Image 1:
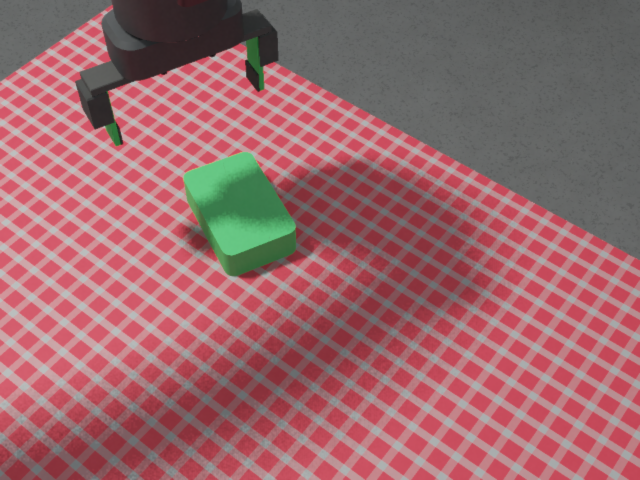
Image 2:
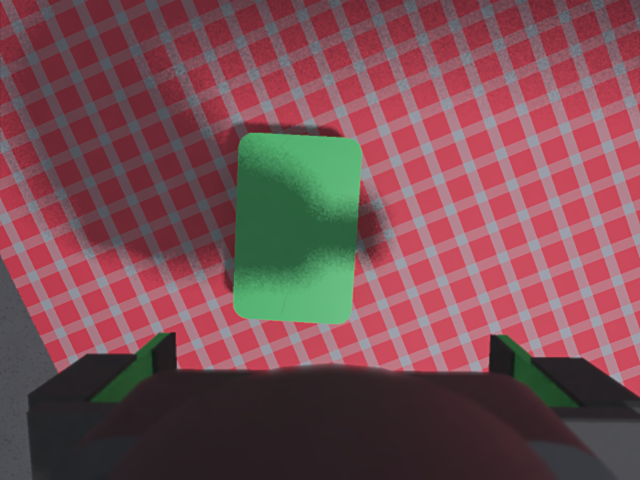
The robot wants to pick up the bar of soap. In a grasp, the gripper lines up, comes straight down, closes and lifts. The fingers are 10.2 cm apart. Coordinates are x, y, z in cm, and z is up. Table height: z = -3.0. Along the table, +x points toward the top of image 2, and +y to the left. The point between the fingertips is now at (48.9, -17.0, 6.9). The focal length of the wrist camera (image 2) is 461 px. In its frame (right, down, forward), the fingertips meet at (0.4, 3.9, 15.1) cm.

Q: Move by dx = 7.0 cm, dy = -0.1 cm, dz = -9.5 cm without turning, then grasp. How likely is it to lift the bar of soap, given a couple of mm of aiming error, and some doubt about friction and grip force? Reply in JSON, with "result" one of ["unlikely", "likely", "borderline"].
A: {"result": "likely"}

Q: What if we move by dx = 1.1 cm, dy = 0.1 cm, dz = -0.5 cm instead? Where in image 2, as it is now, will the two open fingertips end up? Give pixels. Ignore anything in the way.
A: (177, 322) and (481, 324)

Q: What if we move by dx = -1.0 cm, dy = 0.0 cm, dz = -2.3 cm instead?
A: (198, 362) and (466, 364)

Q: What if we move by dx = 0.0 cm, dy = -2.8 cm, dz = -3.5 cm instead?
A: (274, 326) and (529, 328)

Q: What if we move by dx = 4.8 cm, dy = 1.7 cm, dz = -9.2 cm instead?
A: (201, 202) and (398, 202)

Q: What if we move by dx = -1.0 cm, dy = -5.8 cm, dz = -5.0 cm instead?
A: (347, 339) and (583, 340)

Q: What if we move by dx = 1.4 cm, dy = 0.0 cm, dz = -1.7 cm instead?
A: (191, 304) and (473, 305)

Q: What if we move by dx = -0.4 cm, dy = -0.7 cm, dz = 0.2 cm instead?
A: (198, 372) and (512, 375)
